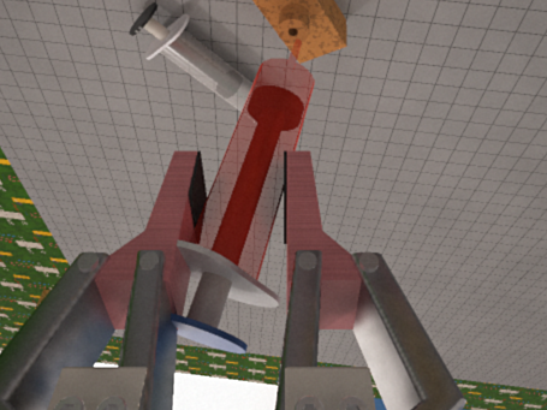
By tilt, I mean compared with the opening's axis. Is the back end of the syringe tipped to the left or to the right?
left
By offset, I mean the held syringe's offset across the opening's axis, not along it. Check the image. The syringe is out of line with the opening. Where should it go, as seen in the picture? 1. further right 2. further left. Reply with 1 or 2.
2
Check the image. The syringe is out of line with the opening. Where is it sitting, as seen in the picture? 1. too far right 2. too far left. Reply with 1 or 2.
1
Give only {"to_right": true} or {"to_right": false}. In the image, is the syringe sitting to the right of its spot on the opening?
{"to_right": true}
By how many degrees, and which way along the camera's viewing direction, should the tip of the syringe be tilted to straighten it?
8° away from the camera
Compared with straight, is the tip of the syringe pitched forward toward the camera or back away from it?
The tip is pitched forward toward the camera.
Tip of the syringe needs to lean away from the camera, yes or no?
Yes
